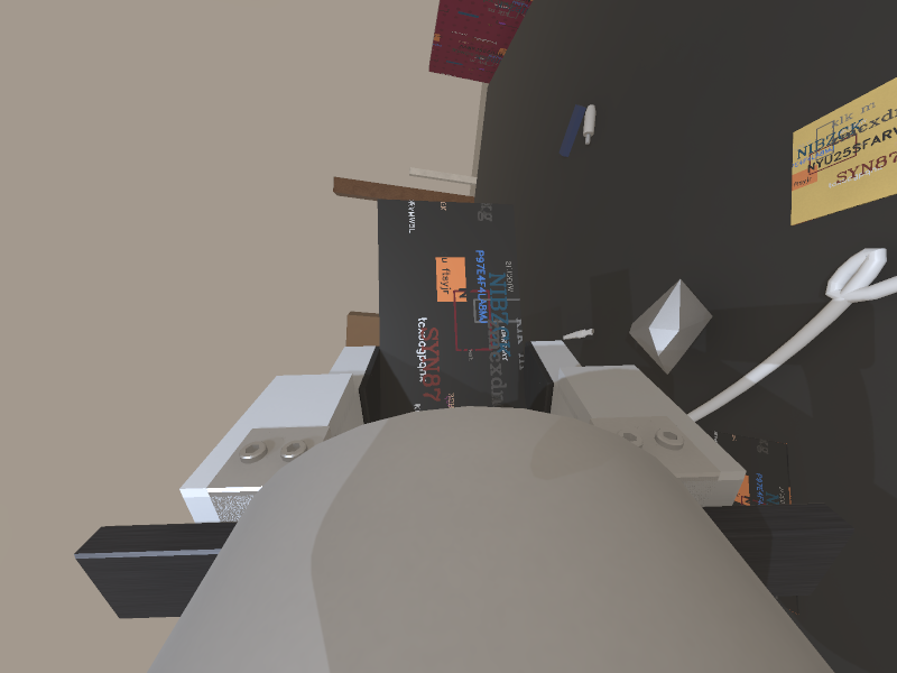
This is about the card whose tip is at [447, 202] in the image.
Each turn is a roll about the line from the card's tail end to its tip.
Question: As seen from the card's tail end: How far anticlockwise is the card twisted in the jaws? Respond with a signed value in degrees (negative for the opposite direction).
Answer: -8.5
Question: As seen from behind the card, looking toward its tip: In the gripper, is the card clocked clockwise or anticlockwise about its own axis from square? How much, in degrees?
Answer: Clockwise, 8.5°
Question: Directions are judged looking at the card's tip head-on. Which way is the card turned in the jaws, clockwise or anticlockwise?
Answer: Anticlockwise
